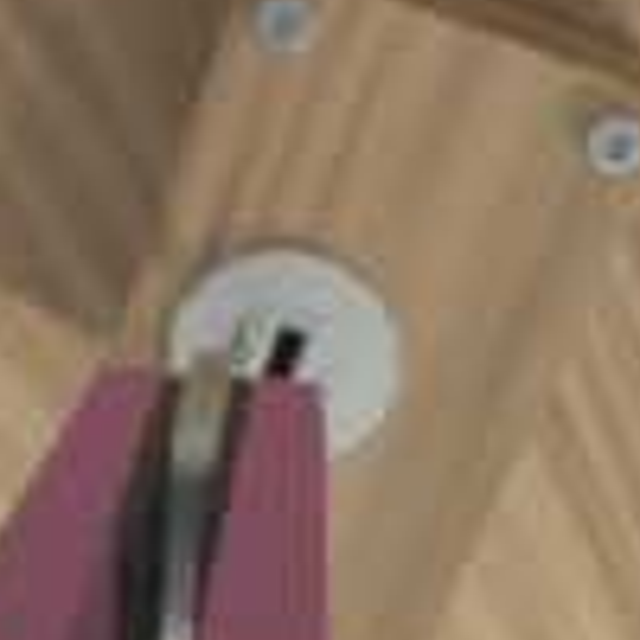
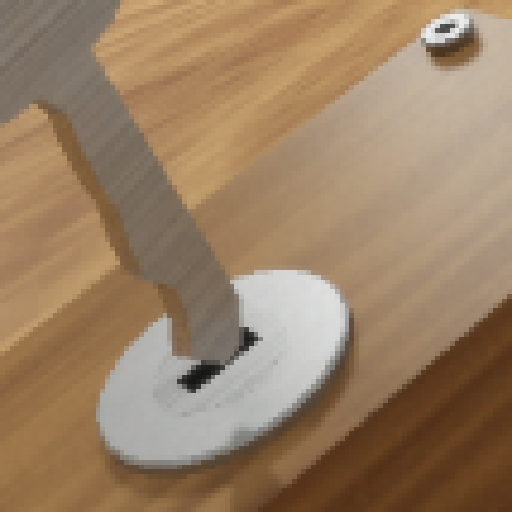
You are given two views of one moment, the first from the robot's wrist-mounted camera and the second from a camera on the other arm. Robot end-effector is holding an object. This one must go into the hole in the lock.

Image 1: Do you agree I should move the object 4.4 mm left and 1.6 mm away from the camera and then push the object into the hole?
Not yet. That move goes the wrong way. Swing the object's tail end 2 degrees away from the camera, pivoting on its leading end. Twist it 17 degrees clockwise, as seen from its tail end. Move the object 4.4 mm right and 1.6 mm away from the camera. Then slide it straight in.
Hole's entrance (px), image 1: (281, 362)
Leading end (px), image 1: (242, 352)
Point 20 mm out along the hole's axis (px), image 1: (272, 430)
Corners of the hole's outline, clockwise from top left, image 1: (280, 323), (309, 334), (283, 399), (254, 389)
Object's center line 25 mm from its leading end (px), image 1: (222, 431)
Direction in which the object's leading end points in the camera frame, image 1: [0.13, -0.38, 0.92]
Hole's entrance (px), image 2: (219, 360)
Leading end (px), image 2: (222, 353)
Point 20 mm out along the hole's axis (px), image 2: (119, 185)
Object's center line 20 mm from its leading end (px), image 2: (114, 177)
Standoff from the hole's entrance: 3.3 mm
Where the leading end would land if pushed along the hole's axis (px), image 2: (238, 382)
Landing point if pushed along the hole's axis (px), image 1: (244, 342)

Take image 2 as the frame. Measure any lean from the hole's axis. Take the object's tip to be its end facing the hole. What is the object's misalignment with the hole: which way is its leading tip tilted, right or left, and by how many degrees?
Right, 2 degrees

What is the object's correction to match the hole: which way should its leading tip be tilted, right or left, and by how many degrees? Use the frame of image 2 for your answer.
Left, 2 degrees
